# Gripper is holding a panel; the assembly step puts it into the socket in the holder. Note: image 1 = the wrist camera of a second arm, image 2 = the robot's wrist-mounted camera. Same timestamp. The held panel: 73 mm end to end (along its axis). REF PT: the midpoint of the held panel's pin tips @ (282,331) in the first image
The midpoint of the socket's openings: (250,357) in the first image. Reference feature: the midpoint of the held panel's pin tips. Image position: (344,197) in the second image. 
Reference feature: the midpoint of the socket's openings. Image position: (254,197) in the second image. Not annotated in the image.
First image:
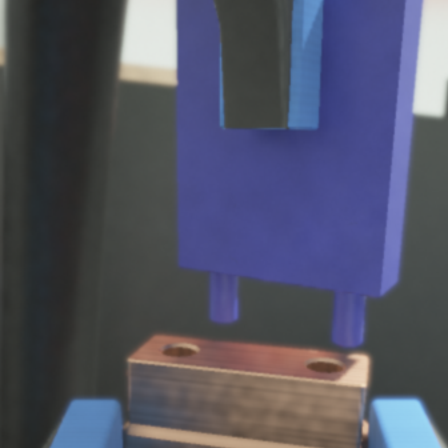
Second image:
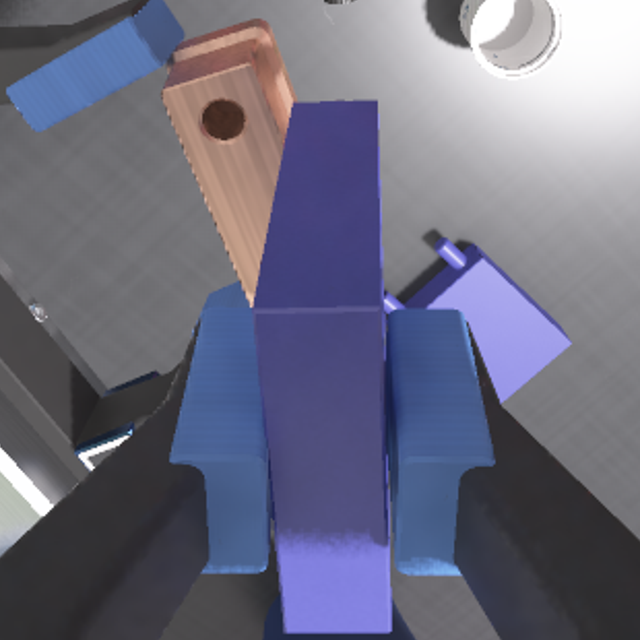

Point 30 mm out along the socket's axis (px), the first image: (255,217)
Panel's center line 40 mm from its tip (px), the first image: (288,158)
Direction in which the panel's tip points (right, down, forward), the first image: [-0.02, 0.95, 0.30]
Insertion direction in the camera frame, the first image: [-0.03, 0.96, 0.26]
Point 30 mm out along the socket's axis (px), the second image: (240,284)
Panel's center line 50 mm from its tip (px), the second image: (334,364)
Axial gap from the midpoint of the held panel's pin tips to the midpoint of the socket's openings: 1 mm
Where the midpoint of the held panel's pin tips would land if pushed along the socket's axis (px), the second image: (344,193)
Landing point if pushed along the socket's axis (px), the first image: (282,336)
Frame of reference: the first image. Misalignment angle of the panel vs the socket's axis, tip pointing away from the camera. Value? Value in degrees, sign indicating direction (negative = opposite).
+2
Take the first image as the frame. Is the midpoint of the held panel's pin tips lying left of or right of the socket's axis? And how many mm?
Right, 7 mm
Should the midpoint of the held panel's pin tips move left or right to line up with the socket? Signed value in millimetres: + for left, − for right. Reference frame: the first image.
+7
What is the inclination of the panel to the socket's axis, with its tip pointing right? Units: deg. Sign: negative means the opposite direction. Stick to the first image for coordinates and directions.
+1
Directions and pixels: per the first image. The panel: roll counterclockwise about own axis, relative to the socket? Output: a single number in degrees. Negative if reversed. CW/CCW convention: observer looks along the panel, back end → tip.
-15
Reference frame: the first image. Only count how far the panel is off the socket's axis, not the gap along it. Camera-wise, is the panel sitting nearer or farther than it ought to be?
farther
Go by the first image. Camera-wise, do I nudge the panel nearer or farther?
nearer
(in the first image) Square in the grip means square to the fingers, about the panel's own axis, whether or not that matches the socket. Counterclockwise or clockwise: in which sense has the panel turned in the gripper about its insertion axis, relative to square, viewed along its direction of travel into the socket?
Counterclockwise
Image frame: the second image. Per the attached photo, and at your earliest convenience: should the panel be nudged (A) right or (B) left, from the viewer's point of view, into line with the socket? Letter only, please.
B
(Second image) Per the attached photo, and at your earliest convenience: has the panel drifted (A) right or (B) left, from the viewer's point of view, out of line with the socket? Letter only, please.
A
